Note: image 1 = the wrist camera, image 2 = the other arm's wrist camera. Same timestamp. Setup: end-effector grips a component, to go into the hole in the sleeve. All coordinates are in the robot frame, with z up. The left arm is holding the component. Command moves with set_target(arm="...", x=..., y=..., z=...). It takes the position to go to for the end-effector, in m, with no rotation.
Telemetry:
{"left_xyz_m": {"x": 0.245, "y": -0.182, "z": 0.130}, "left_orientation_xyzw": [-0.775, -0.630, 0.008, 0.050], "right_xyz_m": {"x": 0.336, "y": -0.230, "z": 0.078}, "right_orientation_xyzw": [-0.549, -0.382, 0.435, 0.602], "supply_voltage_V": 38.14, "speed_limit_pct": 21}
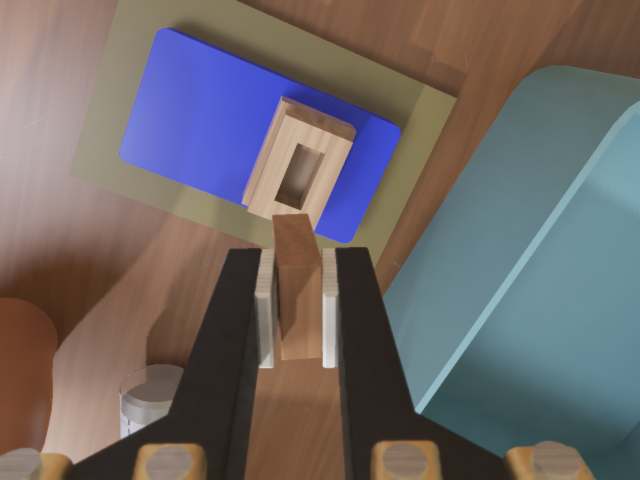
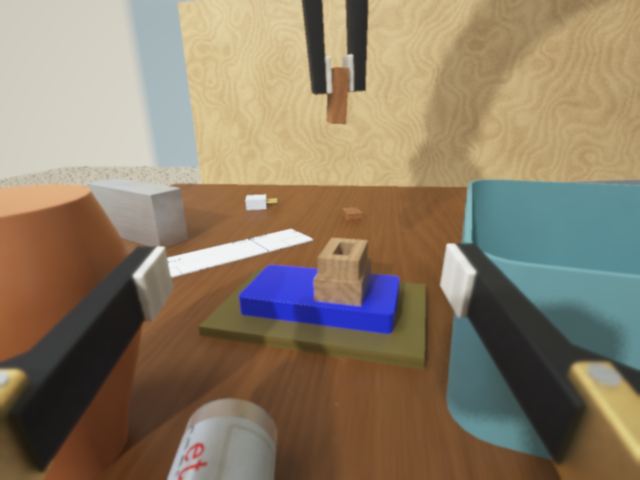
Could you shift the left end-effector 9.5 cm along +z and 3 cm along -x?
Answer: set_target(arm="left", x=0.215, y=-0.182, z=0.225)
